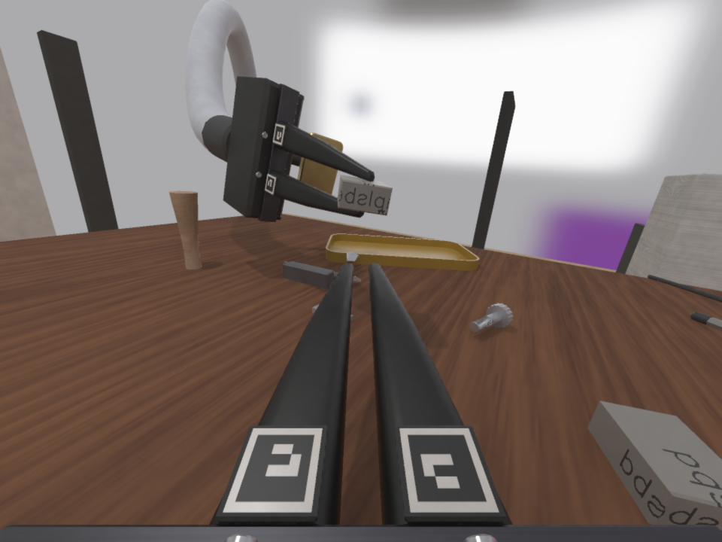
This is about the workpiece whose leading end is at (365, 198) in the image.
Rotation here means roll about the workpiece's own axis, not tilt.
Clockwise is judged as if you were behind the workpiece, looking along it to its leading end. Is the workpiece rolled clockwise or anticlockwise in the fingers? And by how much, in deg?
Clockwise, 7°
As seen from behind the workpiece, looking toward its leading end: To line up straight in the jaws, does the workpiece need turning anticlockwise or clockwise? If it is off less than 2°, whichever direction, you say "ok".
Anticlockwise
